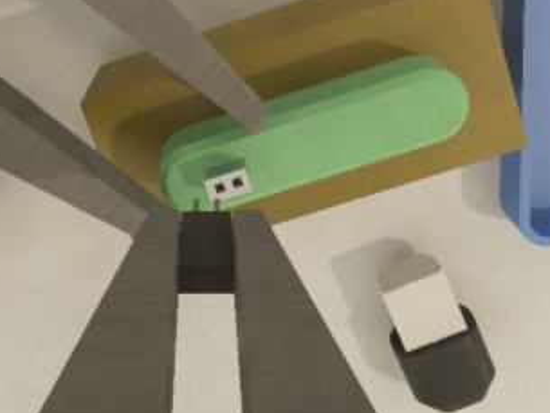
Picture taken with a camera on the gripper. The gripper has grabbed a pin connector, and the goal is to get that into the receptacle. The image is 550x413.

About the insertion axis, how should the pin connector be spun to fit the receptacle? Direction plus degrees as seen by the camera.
CCW 18°
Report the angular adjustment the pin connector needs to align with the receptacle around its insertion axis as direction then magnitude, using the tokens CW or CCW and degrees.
CCW 18
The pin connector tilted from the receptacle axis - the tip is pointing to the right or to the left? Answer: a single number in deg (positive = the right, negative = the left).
0
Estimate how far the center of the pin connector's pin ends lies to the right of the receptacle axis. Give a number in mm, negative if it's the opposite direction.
-4.1
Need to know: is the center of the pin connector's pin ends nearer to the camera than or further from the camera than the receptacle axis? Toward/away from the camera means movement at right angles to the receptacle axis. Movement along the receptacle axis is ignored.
Nearer
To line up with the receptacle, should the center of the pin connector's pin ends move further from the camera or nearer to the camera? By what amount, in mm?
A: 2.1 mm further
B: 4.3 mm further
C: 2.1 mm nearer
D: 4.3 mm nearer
A
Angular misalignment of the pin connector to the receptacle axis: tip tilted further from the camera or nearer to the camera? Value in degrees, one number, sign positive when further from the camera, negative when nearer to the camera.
1
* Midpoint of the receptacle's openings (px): [228, 185]
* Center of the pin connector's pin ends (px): [206, 201]
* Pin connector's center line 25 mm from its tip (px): [205, 273]
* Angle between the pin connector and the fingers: 2 degrees
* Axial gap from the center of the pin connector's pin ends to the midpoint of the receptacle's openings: 10.9 mm
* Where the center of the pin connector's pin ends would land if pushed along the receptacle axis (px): [206, 176]
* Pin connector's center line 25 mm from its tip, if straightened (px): [207, 277]
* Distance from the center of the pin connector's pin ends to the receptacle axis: 4.6 mm
